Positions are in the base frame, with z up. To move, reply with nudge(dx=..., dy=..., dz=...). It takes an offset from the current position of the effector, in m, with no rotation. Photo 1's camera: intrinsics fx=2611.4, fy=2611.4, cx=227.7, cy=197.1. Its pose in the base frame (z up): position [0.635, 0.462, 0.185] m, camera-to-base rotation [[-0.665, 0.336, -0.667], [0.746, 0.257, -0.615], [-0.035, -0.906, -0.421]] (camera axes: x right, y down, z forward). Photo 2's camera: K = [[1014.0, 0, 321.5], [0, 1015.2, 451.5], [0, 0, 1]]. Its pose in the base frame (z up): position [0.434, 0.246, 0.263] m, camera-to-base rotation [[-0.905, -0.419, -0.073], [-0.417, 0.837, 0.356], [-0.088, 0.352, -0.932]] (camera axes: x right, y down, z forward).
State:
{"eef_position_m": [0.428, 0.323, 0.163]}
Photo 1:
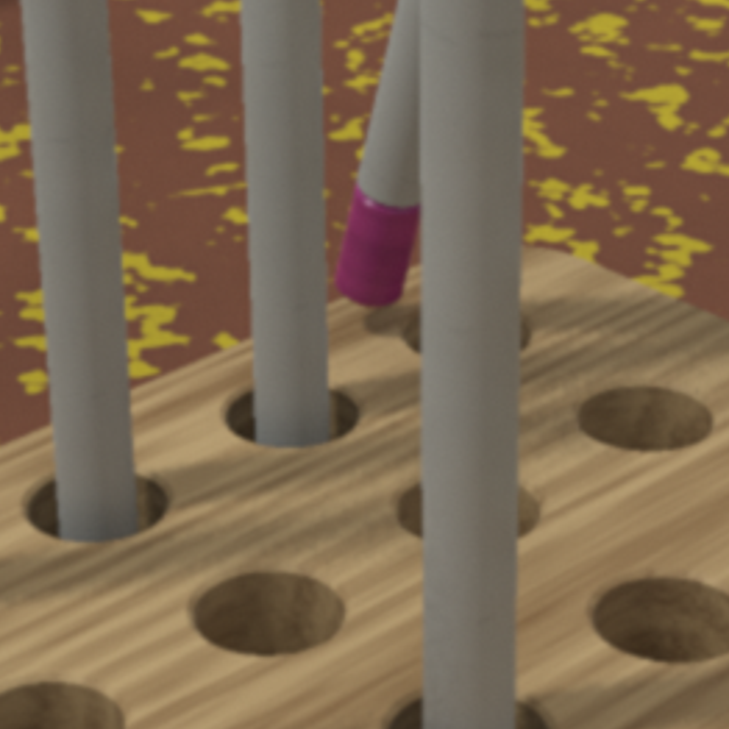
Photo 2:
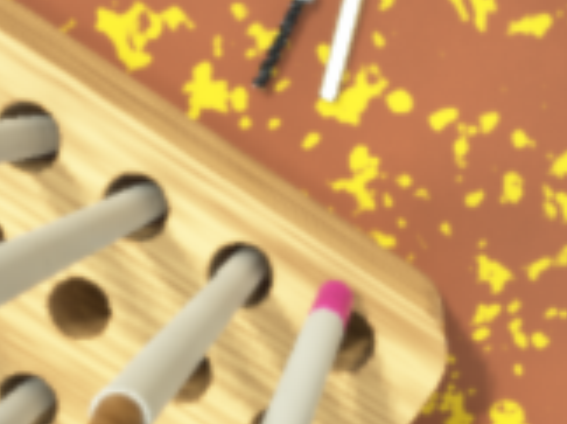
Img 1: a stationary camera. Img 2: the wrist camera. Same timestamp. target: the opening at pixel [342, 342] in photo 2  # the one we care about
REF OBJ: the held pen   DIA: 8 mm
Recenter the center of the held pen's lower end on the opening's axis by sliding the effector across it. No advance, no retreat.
nudge(dx=-0.006, dy=0.010, dz=0.000)

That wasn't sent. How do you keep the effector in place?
nudge(dx=0.000, dy=0.000, dz=0.000)
